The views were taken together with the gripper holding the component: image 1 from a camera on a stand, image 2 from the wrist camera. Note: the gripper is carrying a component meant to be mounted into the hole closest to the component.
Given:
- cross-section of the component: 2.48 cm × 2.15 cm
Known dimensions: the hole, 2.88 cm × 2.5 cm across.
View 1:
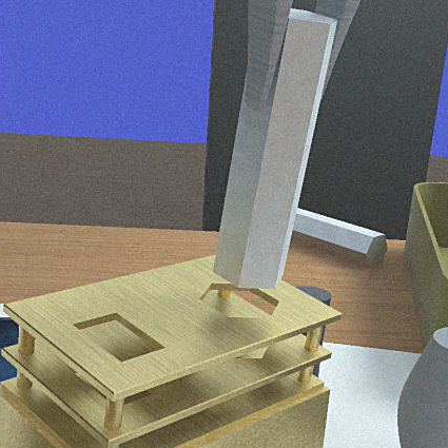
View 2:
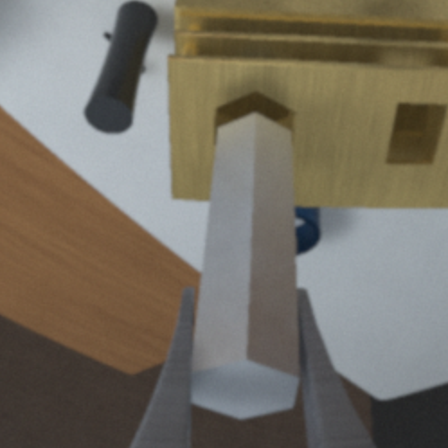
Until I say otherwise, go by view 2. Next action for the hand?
Move the component 1.4 mm further from the camera. Then slide it straight in.
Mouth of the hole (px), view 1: (240, 300)
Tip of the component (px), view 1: (248, 273)
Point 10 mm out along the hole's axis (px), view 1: (244, 273)
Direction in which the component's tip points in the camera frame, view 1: [-0.16, 0.87, 0.46]
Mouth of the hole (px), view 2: (254, 128)
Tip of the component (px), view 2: (253, 146)
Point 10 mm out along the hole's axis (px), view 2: (253, 148)
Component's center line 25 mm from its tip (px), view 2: (251, 203)
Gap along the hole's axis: 10.7 mm
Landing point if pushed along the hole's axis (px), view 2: (254, 125)
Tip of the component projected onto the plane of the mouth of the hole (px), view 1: (242, 301)
